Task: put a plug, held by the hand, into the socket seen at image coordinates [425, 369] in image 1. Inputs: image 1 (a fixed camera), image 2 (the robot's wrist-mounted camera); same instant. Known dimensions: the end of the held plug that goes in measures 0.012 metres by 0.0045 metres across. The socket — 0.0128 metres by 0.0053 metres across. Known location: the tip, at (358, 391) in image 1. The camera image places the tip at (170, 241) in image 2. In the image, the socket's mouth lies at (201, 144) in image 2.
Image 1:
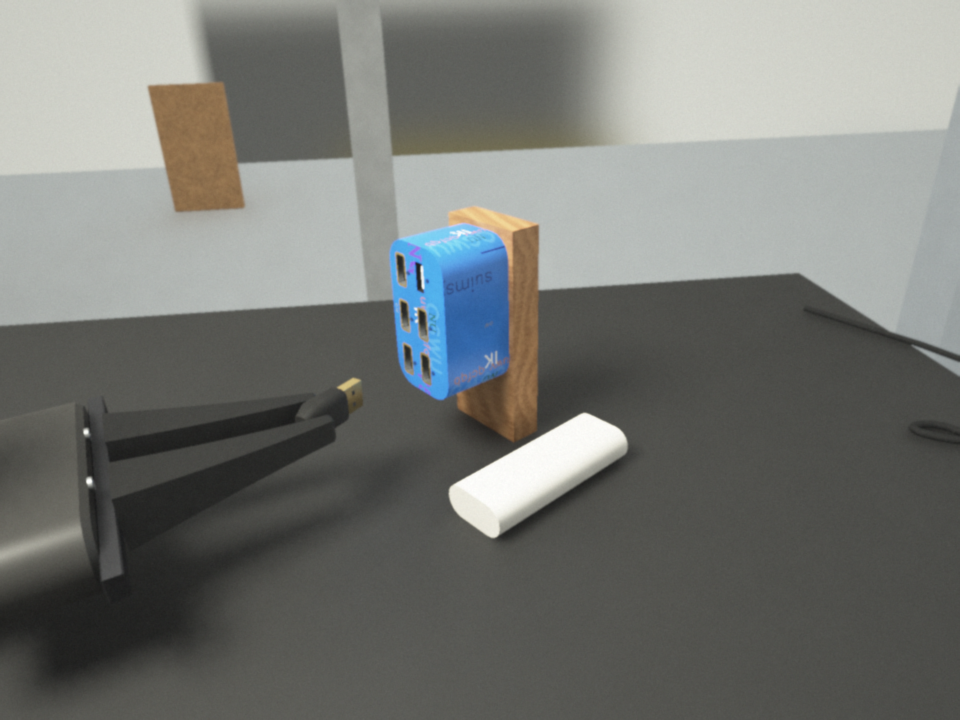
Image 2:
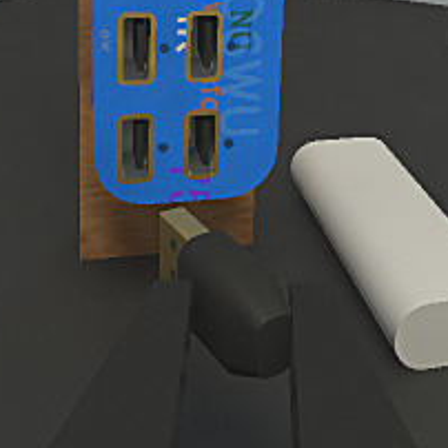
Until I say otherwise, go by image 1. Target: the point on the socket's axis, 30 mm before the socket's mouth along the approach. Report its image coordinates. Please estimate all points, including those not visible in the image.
(366, 392)

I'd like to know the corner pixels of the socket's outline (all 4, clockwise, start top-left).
(421, 353), (428, 357), (430, 384), (423, 379)

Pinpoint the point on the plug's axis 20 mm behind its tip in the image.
(326, 411)

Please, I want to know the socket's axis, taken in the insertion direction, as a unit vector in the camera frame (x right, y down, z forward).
[0.77, -0.30, 0.56]

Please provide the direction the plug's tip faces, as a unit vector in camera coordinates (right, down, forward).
[0.51, -0.36, 0.78]

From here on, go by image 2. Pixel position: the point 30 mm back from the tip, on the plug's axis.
(261, 332)

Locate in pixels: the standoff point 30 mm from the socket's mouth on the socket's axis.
(225, 219)

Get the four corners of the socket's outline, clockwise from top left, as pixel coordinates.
(189, 115), (215, 114), (214, 173), (188, 175)

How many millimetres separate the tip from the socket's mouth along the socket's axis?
28.5 mm

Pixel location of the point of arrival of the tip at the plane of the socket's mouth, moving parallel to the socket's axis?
(155, 166)

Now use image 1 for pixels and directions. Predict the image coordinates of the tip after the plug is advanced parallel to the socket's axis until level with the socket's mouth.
(414, 370)

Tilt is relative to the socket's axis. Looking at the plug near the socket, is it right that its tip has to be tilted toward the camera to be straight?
Yes

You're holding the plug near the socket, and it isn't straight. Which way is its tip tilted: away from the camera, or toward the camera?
away

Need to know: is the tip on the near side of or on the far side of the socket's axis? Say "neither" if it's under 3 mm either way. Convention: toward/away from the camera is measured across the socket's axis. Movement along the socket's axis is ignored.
Far side

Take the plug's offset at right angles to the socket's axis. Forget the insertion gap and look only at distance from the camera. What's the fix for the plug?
Move it toward the camera.

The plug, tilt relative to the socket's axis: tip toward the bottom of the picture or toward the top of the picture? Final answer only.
Up

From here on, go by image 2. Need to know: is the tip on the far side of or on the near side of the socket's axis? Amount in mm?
Far side, 1.7 mm

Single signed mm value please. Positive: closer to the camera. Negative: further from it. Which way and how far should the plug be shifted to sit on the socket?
1.7

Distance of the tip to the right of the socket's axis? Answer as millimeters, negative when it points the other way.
-10.0

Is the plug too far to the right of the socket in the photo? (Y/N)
N
